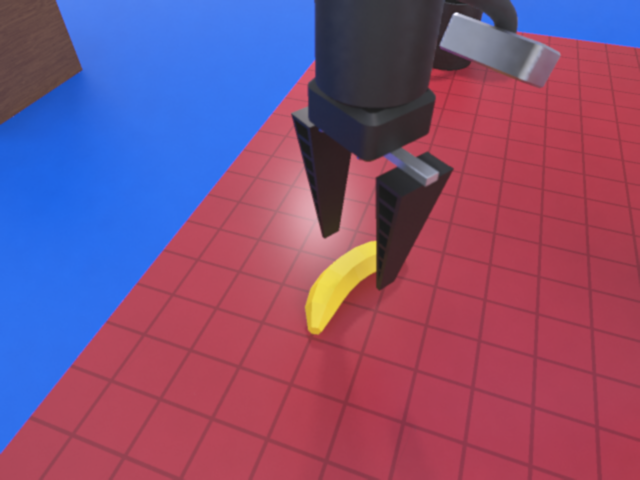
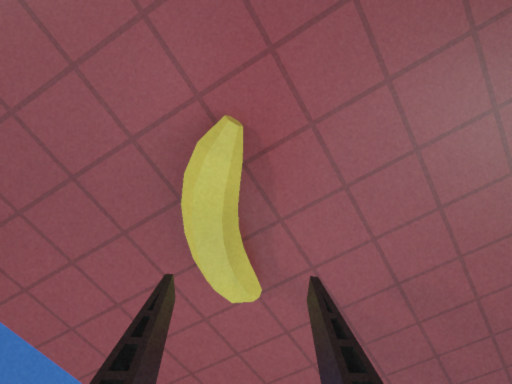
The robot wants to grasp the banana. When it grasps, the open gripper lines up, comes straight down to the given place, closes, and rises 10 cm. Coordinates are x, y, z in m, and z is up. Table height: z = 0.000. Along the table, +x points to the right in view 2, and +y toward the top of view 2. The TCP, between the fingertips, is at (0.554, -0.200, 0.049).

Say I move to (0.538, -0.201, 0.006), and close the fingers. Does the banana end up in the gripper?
Yes
